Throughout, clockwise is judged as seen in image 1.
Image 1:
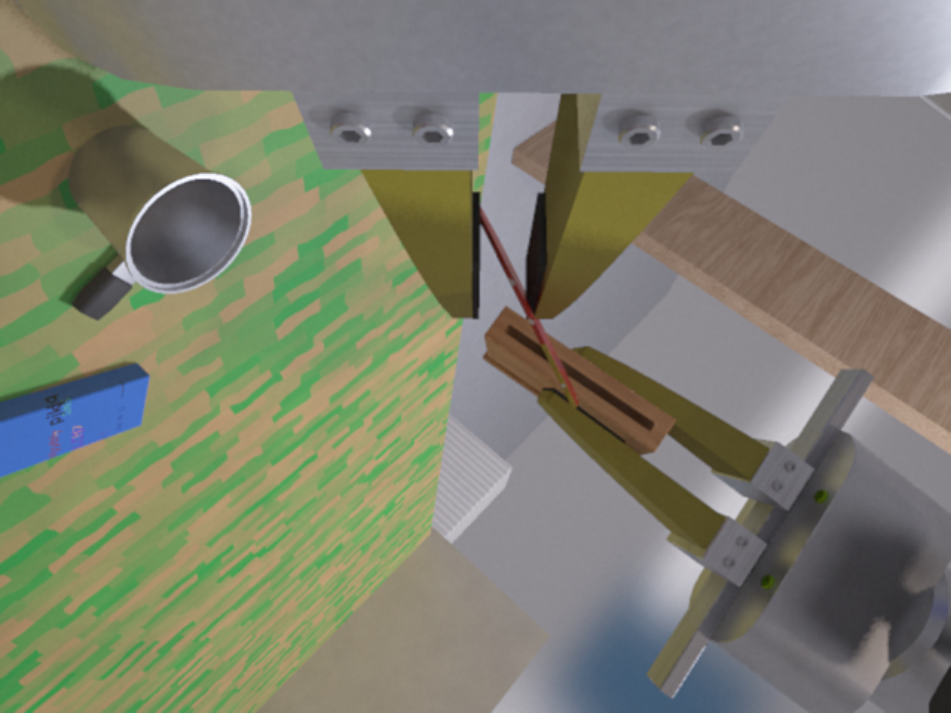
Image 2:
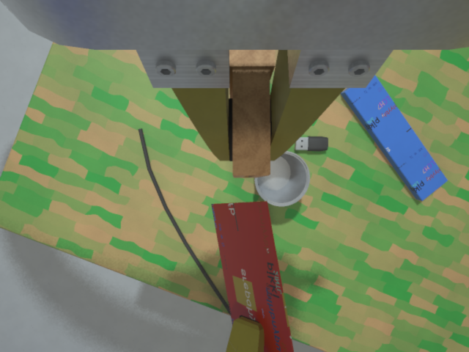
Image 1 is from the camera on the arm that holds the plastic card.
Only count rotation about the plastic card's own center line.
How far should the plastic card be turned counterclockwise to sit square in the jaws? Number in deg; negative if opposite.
-27
